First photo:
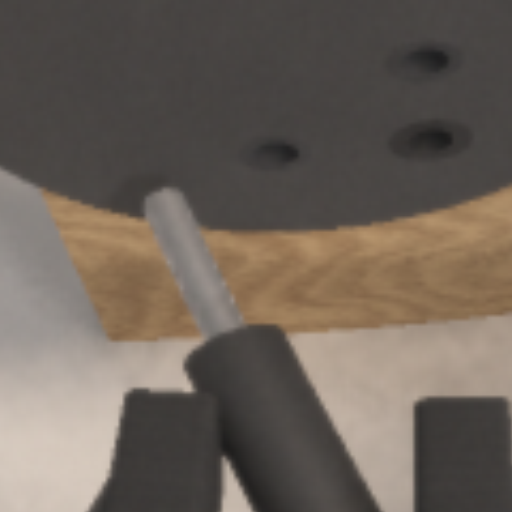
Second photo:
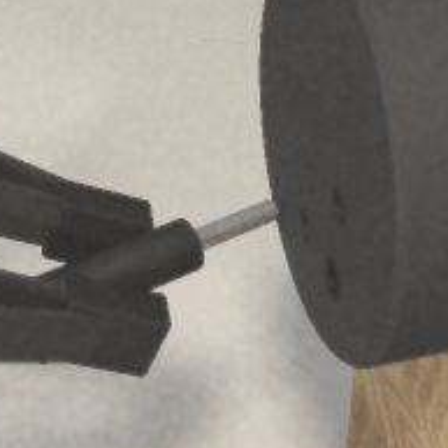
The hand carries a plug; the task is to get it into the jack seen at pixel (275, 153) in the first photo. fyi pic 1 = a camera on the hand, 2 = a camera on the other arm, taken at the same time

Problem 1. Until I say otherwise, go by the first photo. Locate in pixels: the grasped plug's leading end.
(160, 196)
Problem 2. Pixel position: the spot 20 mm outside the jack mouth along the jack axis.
(285, 342)
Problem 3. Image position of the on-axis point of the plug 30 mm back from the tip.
(290, 461)
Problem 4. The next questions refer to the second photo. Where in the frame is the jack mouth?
(306, 228)
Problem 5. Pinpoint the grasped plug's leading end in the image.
(273, 208)
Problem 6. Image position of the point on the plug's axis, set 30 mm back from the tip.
(128, 269)
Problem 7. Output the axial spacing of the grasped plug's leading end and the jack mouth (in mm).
2.4 mm
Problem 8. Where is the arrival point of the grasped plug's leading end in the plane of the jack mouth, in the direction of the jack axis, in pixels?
(286, 206)
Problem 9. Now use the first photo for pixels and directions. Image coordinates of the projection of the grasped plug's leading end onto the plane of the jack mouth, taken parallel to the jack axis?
(160, 175)
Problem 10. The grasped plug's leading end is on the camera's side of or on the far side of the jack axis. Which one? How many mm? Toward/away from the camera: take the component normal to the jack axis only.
Far side, 4.4 mm
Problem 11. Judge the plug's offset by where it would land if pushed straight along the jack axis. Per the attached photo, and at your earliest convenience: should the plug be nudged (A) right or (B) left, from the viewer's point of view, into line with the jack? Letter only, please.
A
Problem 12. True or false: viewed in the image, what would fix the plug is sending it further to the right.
True
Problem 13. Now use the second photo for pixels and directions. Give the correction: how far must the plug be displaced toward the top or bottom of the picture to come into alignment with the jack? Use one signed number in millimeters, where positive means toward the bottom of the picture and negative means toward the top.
+4.2 mm
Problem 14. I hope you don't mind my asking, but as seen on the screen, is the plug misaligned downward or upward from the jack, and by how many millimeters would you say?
Upward, 4.2 mm
